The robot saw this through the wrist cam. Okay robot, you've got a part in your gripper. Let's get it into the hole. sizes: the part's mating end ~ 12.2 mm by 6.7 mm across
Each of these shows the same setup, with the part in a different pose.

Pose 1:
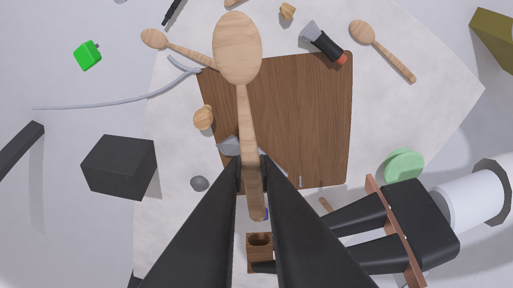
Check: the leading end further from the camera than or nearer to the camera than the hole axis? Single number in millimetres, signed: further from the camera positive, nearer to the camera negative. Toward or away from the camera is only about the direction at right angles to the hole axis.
7
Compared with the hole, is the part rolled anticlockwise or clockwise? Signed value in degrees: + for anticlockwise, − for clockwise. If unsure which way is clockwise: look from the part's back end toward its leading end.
-13
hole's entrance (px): (259, 239)
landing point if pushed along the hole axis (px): (258, 231)

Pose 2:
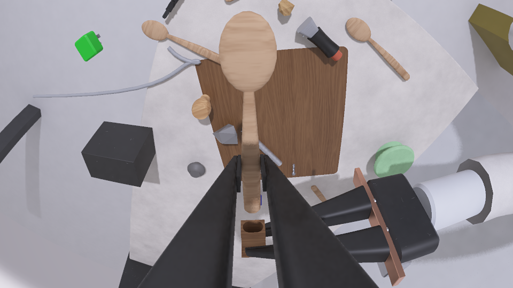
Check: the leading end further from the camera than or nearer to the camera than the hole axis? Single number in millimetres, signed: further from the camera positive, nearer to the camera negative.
0
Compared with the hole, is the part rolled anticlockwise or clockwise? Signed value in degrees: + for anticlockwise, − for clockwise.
0
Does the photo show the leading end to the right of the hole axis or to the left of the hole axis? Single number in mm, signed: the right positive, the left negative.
0
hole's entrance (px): (252, 226)
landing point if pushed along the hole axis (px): (252, 226)

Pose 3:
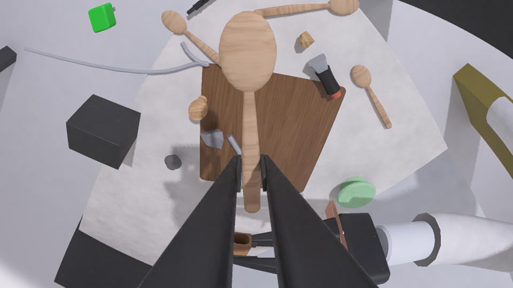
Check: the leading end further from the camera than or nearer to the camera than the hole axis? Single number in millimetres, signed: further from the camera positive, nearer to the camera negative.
-5
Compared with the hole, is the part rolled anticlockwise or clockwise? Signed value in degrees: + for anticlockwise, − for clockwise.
2
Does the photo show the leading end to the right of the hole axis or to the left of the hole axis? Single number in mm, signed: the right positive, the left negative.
-1
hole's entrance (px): (241, 238)
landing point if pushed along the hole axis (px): (237, 242)

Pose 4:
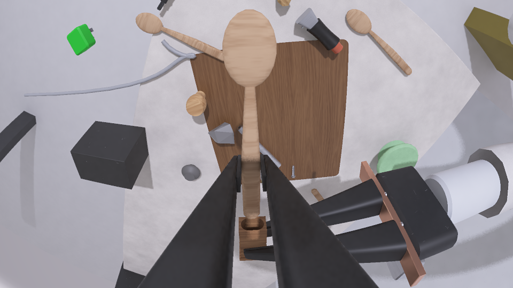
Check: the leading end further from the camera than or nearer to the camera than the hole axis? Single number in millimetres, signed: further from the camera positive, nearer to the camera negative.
7
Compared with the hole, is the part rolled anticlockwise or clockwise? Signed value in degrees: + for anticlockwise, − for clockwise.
3
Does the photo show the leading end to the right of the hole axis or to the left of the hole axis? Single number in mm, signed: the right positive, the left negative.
0
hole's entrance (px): (252, 224)
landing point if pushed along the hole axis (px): (251, 217)
